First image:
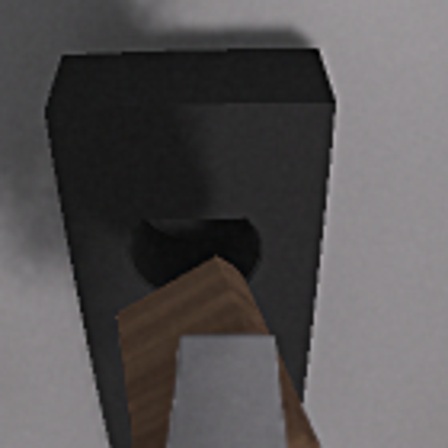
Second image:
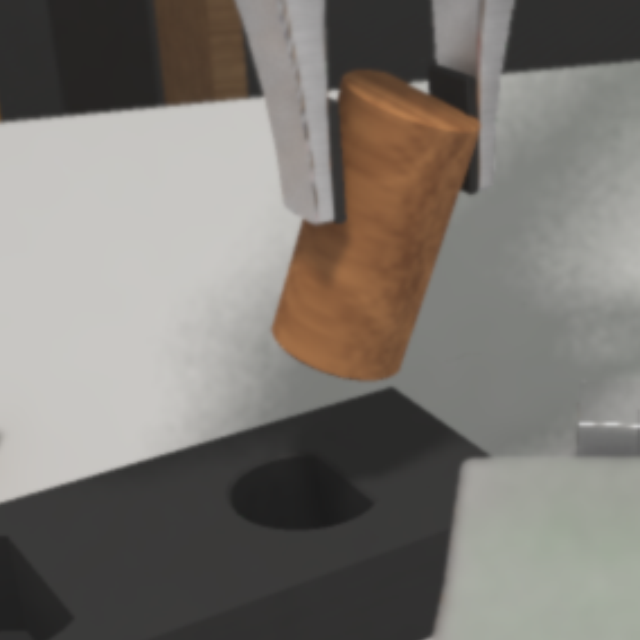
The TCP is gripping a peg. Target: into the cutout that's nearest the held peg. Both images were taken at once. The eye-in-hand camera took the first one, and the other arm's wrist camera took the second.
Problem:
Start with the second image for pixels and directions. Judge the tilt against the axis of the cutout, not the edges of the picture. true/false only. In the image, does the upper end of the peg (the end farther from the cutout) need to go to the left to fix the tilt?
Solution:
true
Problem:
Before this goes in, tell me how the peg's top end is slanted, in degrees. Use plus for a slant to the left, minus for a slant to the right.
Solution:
-18°
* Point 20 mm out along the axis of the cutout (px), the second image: (296, 369)
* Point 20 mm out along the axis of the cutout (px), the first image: (195, 341)
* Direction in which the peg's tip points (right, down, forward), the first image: [-0.19, -0.40, 0.90]
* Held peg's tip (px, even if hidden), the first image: (185, 312)
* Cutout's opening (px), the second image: (304, 488)
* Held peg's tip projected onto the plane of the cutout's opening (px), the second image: (342, 471)
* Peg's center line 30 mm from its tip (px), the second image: (395, 158)
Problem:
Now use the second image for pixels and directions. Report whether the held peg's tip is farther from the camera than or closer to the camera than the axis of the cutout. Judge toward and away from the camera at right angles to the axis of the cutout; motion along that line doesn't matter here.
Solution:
Farther
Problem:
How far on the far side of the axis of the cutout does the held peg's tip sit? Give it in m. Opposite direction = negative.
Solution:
0.0047
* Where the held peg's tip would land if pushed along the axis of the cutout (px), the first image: (185, 219)
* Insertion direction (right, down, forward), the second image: [-0.04, 0.85, 0.53]
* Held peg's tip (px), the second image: (336, 349)
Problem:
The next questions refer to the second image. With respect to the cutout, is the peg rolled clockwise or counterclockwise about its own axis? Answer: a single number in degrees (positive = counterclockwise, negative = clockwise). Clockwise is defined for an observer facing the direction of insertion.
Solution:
26
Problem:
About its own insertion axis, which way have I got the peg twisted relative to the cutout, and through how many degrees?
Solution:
Counterclockwise, through 26 degrees.
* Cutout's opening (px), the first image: (194, 253)
